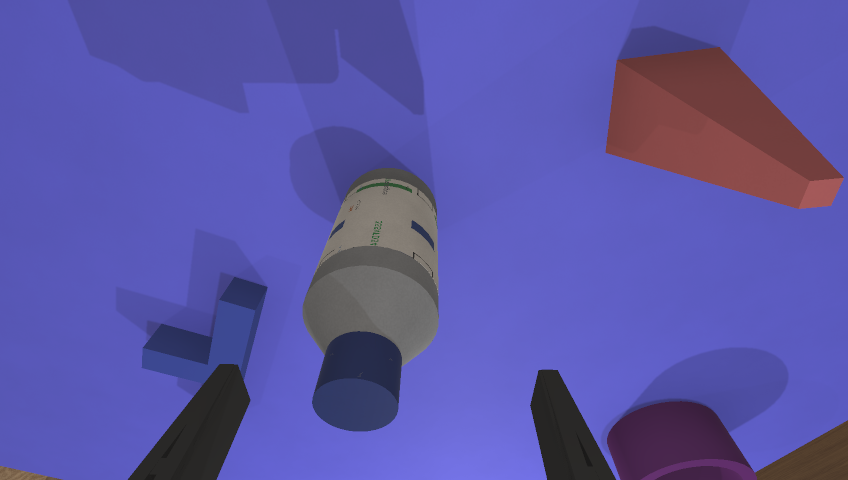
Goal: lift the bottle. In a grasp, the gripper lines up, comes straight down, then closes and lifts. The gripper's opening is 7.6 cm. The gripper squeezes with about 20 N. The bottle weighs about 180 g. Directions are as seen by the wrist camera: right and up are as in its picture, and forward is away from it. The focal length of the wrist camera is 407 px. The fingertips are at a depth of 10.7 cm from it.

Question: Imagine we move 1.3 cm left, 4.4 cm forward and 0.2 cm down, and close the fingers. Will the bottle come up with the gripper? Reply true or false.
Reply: true
